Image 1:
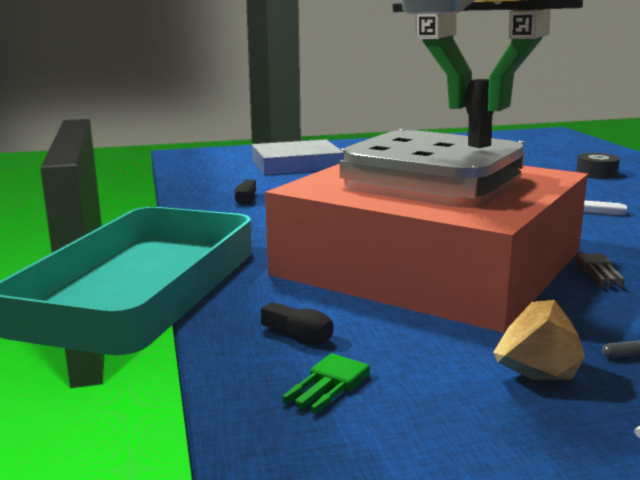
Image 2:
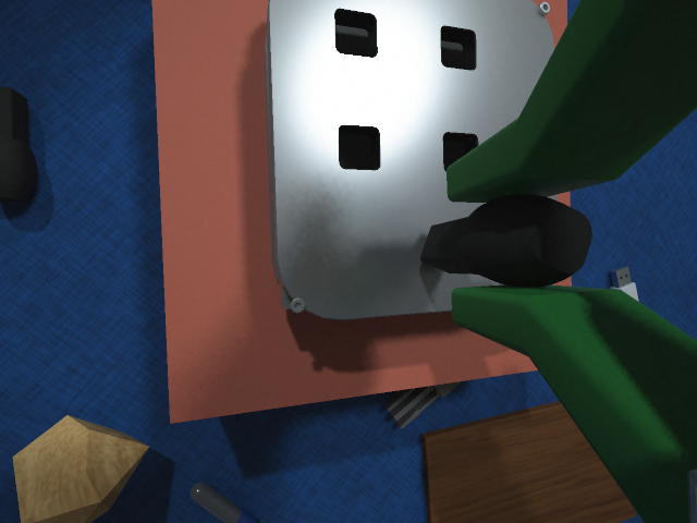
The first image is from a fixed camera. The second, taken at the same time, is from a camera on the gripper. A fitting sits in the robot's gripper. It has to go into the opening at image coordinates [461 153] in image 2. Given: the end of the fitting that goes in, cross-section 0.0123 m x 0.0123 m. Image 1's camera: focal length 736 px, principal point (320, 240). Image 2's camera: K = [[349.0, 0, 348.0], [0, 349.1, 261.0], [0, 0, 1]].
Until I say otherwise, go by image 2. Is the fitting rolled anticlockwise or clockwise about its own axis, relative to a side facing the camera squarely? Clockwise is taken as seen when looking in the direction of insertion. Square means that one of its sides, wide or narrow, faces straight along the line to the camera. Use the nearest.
clockwise
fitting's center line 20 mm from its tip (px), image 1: (480, 117)
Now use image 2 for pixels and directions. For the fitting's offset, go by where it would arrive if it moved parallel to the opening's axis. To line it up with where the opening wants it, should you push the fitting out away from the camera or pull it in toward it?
Push out
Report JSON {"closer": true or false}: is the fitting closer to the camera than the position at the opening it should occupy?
{"closer": true}
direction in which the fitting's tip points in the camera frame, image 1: [0.05, 0.94, 0.33]
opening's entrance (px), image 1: (443, 144)
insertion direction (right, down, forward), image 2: [-0.27, -0.01, 0.96]
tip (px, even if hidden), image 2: (441, 249)
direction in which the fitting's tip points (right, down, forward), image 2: [-0.24, 0.02, 0.97]
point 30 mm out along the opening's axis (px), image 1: (445, 103)
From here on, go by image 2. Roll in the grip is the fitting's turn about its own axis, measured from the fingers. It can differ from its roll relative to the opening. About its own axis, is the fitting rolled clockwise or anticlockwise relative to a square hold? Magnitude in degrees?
23° clockwise
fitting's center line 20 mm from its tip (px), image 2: (480, 245)
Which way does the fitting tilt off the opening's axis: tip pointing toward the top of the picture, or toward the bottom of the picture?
down
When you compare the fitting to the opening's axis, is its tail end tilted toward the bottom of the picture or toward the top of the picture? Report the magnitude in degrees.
2° up
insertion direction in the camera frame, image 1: [0.01, 0.94, 0.33]
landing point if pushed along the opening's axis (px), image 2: (434, 249)
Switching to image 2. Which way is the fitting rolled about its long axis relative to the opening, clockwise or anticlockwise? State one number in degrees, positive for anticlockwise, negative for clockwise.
-23
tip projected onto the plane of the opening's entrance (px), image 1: (479, 152)
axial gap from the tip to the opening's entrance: 4.4 mm
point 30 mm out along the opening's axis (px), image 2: (531, 118)
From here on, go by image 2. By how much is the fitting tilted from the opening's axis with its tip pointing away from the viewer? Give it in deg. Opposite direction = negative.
+1
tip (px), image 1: (479, 145)
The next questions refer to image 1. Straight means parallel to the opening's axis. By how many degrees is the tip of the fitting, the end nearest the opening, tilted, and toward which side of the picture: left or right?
2° to the right
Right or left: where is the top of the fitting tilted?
left
